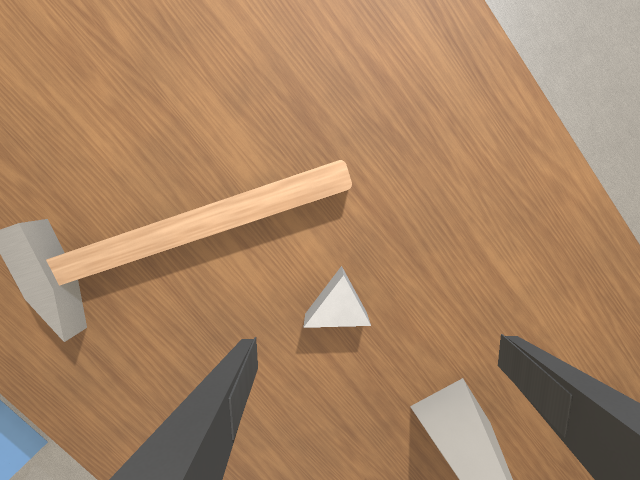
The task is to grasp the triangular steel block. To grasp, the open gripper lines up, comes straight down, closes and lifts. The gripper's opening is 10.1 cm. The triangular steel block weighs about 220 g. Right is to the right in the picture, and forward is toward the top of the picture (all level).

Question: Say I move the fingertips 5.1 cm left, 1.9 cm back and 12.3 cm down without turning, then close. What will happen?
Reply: A finger hits the triangular steel block on the way in.
